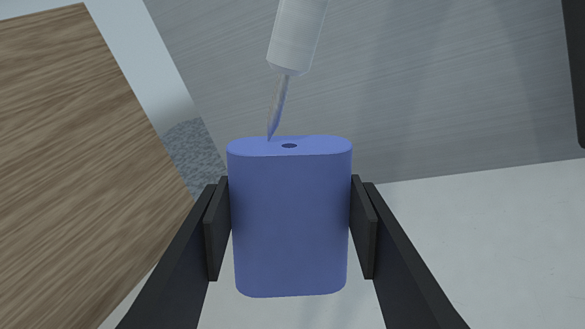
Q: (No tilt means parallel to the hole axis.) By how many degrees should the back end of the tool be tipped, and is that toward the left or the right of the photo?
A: 15°, toward the left.
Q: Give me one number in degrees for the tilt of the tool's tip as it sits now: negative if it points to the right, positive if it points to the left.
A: +15°
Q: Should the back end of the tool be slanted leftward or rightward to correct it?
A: It should be slanted leftward.
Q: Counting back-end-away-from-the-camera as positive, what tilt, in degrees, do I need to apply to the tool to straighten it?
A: 4 degrees
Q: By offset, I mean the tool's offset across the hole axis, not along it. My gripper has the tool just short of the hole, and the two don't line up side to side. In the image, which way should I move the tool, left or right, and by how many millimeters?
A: Right, 6.2 mm
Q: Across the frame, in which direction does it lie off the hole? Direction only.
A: left
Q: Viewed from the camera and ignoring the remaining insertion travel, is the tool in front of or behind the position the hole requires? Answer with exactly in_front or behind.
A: behind
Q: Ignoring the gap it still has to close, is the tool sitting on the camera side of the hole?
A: No
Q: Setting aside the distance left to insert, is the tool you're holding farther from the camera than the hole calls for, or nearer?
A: Farther
